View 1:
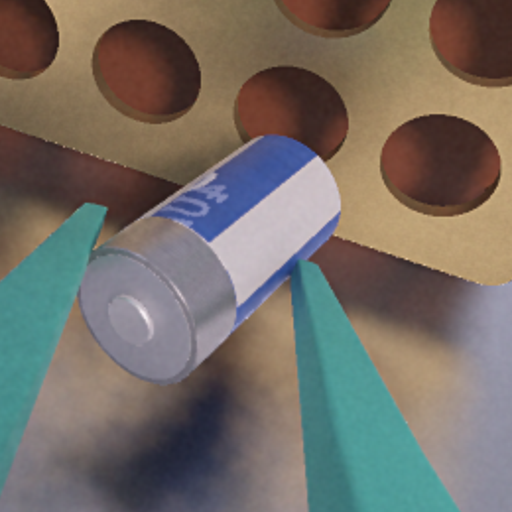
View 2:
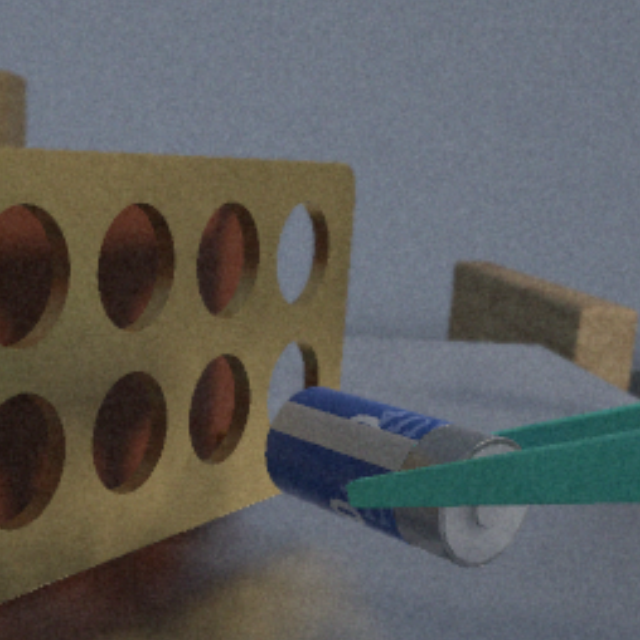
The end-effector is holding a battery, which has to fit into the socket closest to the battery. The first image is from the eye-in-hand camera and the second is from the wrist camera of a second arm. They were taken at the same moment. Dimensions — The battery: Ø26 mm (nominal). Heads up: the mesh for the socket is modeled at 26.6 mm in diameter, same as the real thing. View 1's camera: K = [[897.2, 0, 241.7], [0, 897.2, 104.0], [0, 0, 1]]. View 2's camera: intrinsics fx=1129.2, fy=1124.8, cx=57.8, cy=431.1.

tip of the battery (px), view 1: (285, 191)
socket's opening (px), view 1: (290, 119)
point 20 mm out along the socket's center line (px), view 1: (271, 164)
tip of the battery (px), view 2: (308, 441)
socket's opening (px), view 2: (220, 409)
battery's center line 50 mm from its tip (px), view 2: (488, 504)
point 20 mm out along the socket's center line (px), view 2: (296, 423)
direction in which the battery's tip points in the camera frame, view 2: [-0.50, -0.23, 0.84]
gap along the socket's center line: 0.021 m
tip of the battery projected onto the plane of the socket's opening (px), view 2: (229, 427)
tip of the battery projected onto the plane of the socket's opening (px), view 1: (303, 142)
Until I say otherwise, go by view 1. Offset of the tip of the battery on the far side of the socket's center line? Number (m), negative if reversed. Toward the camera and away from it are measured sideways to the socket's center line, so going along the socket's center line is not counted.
0.005
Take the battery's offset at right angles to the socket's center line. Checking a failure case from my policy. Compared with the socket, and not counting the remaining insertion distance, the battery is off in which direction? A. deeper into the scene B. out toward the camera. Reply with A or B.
A
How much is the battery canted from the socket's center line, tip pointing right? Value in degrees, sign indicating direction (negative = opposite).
19
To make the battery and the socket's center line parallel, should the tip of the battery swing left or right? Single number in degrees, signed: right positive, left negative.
-19
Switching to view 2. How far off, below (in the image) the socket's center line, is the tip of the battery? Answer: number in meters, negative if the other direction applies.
0.004
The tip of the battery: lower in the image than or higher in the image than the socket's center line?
lower
